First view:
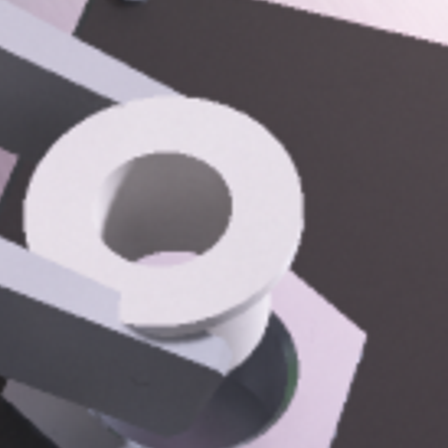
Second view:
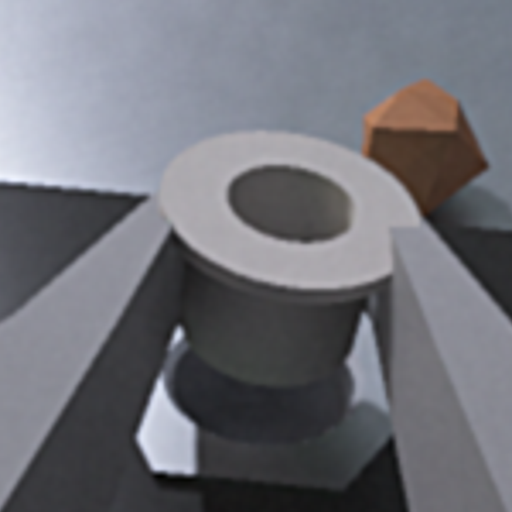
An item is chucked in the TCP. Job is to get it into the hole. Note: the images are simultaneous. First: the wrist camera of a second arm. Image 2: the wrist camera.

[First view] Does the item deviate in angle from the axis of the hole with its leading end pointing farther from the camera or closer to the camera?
farther
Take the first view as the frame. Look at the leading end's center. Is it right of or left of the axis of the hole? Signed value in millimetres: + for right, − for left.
-2.1
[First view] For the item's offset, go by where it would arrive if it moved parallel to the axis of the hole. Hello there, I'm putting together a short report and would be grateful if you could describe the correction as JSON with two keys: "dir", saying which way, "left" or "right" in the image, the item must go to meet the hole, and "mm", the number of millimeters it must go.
{"dir": "right", "mm": 2.1}
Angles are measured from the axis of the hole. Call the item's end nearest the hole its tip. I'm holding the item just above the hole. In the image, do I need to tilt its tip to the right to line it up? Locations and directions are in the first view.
No
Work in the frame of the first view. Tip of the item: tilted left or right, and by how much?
Right by 6°
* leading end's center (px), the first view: (172, 305)
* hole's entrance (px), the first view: (185, 364)
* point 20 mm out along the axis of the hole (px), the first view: (195, 251)
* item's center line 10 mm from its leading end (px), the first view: (167, 253)
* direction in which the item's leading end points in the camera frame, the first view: [0.09, 0.41, 0.91]
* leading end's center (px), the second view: (267, 321)
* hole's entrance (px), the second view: (264, 373)
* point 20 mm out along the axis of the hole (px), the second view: (273, 242)
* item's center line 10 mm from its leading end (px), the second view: (280, 257)
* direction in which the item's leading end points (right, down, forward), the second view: [-0.17, 0.80, 0.58]
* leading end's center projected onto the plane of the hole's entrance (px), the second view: (263, 383)
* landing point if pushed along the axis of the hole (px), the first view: (168, 360)
